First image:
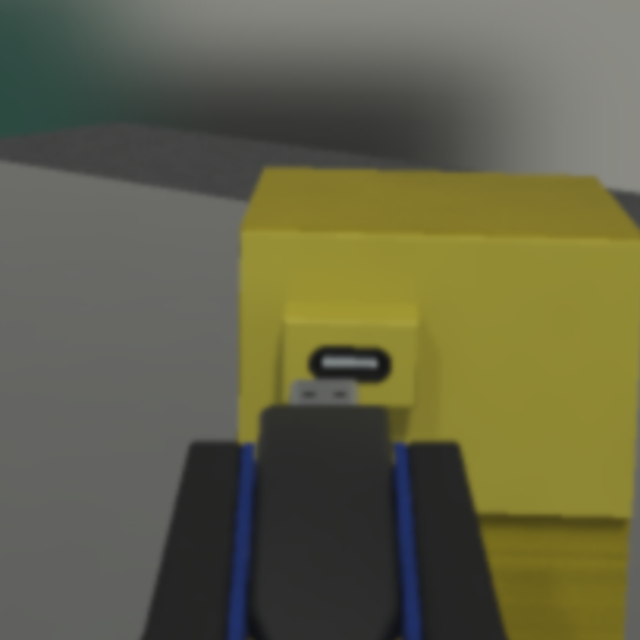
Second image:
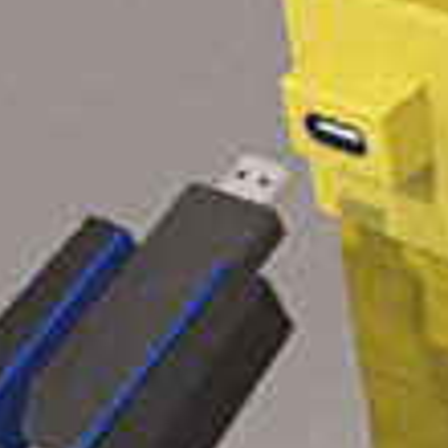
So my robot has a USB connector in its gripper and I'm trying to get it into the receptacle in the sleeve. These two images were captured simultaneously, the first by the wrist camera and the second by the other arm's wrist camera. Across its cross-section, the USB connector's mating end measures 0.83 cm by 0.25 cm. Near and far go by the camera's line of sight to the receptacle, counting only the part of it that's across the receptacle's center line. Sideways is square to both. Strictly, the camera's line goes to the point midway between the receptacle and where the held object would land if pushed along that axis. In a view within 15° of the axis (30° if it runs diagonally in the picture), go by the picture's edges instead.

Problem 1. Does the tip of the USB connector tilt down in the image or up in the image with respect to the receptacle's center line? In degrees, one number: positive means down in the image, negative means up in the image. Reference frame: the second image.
-14
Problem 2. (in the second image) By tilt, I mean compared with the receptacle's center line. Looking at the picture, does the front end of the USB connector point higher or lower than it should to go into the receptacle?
higher
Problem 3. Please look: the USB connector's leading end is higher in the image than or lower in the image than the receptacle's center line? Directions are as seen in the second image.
higher
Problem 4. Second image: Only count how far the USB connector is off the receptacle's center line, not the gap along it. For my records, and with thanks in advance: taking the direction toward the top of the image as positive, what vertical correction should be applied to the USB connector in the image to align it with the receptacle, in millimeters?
-2 mm
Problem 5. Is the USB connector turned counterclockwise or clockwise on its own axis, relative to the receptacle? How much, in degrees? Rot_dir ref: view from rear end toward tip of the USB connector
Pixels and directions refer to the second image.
counterclockwise, 1 deg
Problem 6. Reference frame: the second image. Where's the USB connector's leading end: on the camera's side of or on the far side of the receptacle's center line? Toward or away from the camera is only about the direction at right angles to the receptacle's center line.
far side
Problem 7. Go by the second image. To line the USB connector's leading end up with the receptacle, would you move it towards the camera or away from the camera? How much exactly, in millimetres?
towards, 2 mm
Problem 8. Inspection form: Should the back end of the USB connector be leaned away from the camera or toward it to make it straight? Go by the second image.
The back end should be leaned 10° toward the camera.
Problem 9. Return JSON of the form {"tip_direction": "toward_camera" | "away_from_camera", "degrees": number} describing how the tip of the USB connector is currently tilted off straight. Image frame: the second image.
{"tip_direction": "toward_camera", "degrees": 10}
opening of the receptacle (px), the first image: (350, 364)
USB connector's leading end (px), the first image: (324, 387)
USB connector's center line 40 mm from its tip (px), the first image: (324, 622)
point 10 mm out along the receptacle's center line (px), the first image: (348, 388)
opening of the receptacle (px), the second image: (335, 134)
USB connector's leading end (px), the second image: (270, 165)
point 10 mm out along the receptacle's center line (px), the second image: (284, 174)
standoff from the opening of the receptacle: 9 mm
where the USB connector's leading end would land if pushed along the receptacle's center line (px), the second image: (318, 129)
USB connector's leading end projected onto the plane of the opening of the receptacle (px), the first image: (326, 364)
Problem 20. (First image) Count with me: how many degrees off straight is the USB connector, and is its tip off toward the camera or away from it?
17 degrees, toward the camera.
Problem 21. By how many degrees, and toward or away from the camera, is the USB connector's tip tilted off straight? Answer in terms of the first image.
17 degrees, toward the camera.
